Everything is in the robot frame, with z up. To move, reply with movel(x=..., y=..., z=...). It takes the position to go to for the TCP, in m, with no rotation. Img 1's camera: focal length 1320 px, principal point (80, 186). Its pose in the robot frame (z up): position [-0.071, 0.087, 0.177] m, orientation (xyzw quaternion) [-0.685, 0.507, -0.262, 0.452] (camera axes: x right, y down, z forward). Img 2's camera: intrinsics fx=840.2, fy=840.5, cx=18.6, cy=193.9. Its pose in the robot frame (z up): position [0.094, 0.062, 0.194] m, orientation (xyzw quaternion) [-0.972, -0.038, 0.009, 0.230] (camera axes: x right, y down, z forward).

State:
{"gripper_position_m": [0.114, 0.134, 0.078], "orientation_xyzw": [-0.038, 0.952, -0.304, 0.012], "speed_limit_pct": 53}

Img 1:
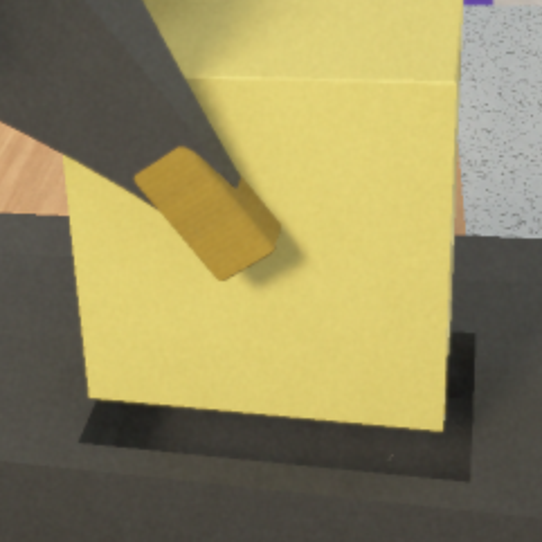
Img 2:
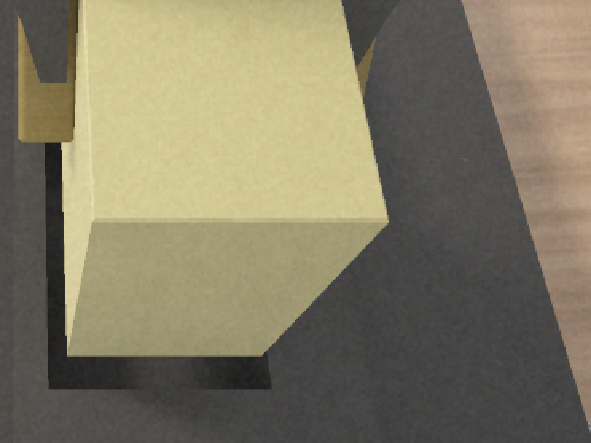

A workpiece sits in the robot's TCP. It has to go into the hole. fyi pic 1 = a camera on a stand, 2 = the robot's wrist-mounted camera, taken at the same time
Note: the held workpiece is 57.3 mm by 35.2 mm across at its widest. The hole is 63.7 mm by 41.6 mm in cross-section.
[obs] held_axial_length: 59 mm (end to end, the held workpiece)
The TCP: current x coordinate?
0.114

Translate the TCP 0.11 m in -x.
movel(x=0.004, y=0.134, z=0.078)

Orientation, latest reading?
[-0.038, 0.952, -0.304, 0.012]

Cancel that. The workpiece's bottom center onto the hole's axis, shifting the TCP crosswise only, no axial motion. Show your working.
Now at [0.114, 0.134, 0.078]
Move by [0.000, -0.001, 0.000]
x: 0.114 + 0.000 = 0.114
y: 0.134 - 0.001 = 0.133
z: 0.078 + 0.000 = 0.078
Final answer: movel(x=0.114, y=0.133, z=0.078)
